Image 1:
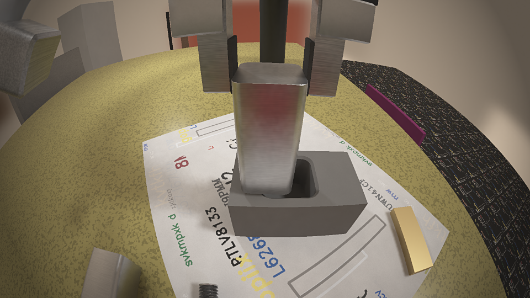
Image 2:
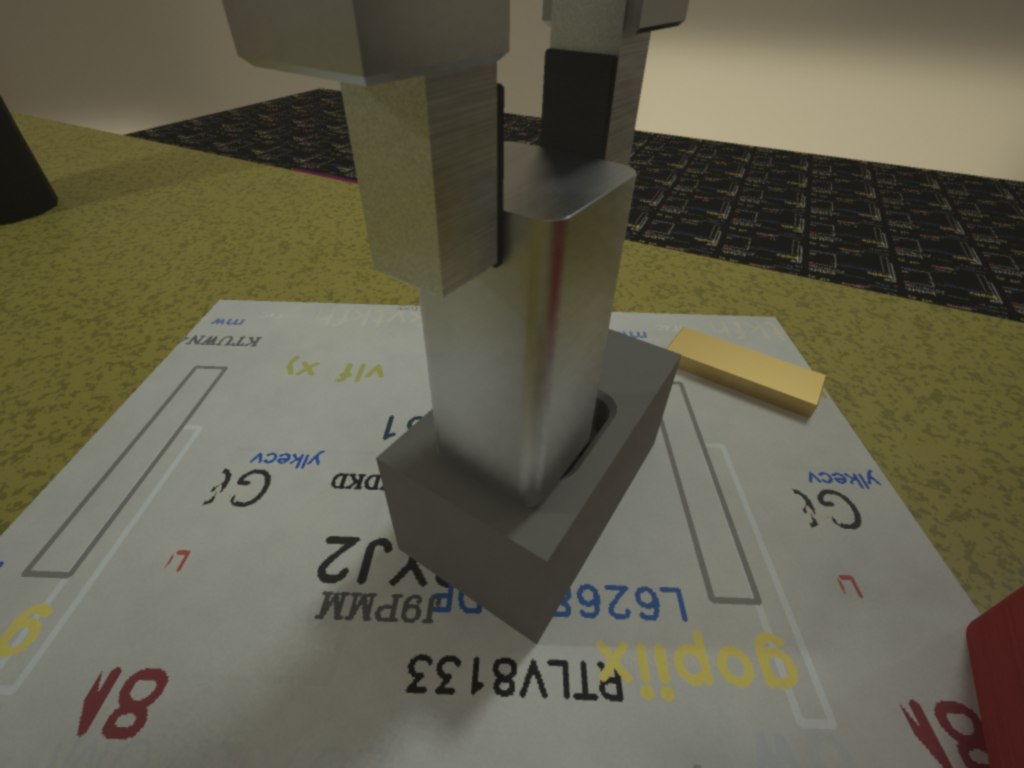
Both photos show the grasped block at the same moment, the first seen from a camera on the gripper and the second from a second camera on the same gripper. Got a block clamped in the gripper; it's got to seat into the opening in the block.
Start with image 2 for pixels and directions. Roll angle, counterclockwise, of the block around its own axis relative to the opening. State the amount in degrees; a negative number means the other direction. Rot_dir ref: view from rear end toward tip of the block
-1
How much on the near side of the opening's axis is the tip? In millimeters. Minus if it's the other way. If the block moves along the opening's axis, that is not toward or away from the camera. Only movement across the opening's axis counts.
15.1
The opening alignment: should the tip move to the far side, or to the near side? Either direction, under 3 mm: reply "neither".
Far side
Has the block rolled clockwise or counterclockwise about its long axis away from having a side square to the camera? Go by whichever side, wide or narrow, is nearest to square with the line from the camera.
Clockwise
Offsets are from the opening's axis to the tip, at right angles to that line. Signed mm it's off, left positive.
5.5 mm
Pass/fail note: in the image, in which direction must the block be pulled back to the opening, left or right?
Right
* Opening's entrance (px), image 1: (288, 174)
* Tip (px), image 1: (266, 175)
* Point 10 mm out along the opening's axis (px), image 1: (289, 165)
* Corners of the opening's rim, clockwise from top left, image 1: (262, 156), (309, 157), (318, 195), (260, 196)
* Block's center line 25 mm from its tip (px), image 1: (267, 148)
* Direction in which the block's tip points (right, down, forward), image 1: [-0.02, 0.76, 0.65]
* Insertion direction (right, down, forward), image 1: [-0.02, 0.76, 0.65]
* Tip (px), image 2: (514, 442)
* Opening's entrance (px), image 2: (535, 412)
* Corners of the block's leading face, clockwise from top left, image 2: (430, 453), (501, 388), (595, 432), (532, 514)
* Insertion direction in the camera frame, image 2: [-0.02, 0.76, 0.65]
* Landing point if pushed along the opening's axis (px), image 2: (514, 448)
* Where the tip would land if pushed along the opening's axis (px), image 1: (266, 177)
